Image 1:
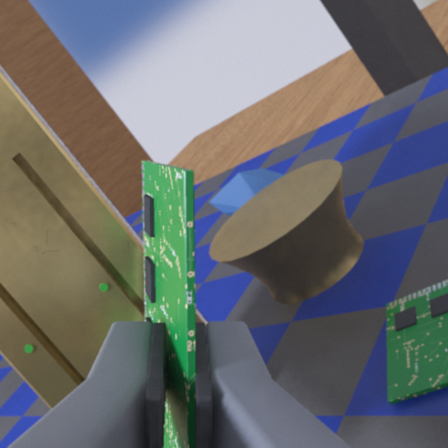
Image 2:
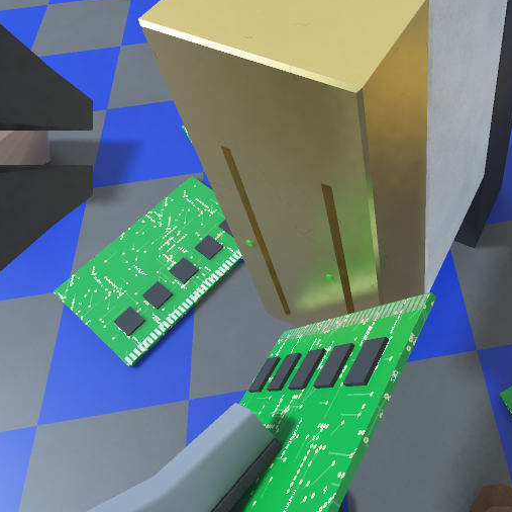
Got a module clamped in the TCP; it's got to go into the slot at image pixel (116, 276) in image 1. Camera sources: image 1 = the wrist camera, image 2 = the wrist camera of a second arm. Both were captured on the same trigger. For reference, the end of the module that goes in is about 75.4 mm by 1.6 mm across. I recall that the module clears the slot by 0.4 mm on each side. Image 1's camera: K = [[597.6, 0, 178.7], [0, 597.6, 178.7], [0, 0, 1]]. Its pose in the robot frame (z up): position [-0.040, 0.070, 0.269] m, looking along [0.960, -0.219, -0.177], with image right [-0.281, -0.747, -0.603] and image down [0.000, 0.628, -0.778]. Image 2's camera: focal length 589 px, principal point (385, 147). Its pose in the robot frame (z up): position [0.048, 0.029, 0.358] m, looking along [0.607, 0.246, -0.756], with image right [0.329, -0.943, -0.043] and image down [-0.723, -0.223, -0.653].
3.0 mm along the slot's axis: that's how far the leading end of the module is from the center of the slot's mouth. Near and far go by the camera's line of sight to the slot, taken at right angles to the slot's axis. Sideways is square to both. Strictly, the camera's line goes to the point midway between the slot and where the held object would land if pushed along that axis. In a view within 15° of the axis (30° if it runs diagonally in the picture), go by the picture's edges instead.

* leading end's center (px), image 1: (147, 314)
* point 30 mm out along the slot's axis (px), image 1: (130, 312)
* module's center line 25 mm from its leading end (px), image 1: (164, 349)
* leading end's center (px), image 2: (344, 317)
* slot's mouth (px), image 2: (345, 283)
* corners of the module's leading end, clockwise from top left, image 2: (286, 330), (426, 292), (432, 297), (290, 333)
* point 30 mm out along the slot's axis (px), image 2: (275, 405)
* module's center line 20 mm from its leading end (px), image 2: (302, 392)
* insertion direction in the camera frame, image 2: [0.44, -0.69, 0.57]
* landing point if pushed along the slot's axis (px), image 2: (350, 306)
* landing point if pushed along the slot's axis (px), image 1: (146, 311)
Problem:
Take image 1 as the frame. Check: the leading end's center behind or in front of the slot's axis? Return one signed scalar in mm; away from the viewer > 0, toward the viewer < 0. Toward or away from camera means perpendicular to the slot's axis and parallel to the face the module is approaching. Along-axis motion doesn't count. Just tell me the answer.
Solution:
11.2
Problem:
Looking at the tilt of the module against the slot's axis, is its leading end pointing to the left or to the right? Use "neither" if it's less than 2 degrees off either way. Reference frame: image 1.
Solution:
neither
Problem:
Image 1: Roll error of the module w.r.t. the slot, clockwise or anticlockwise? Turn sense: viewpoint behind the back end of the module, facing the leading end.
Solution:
clockwise
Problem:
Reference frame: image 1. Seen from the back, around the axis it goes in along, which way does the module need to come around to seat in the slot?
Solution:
Counterclockwise
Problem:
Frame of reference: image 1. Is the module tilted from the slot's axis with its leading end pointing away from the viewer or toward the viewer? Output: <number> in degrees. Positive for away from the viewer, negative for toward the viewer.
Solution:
1
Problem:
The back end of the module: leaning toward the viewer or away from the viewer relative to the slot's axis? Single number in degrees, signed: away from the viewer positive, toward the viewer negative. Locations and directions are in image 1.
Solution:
-1
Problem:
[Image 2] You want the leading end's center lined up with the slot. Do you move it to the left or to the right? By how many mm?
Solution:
3.8 mm left
